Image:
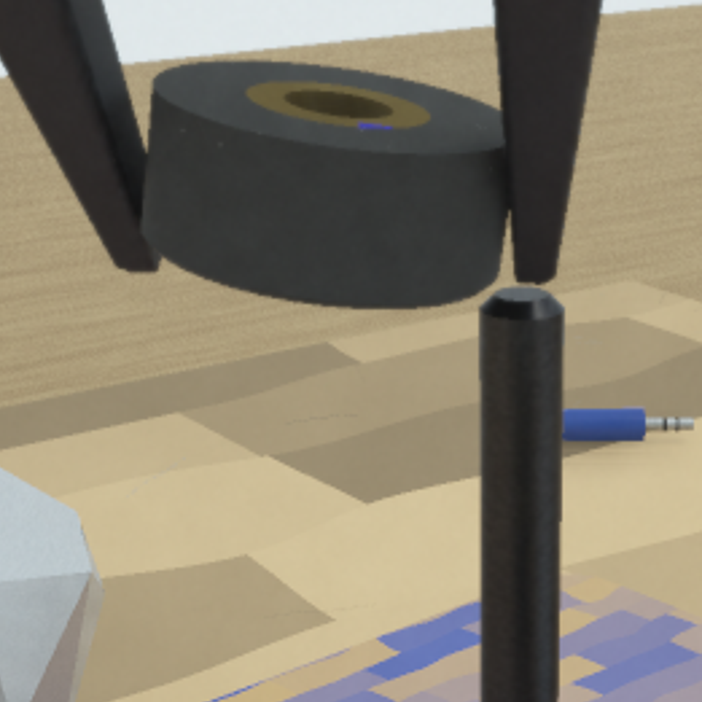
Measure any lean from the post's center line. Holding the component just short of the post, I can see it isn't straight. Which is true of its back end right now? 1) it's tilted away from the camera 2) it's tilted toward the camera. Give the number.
2

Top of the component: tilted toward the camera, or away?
Toward

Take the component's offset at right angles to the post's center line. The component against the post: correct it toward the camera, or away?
away

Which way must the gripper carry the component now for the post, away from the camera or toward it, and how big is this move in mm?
Away from the camera, 2 mm.

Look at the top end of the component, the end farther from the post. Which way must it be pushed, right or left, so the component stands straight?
Left

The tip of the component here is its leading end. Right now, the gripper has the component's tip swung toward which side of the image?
Left

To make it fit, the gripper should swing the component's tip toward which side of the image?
Right

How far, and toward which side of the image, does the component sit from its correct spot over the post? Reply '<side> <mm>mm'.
left 21mm

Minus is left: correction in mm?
21 mm

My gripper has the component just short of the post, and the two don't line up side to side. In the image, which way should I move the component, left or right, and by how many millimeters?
Right, 21 mm
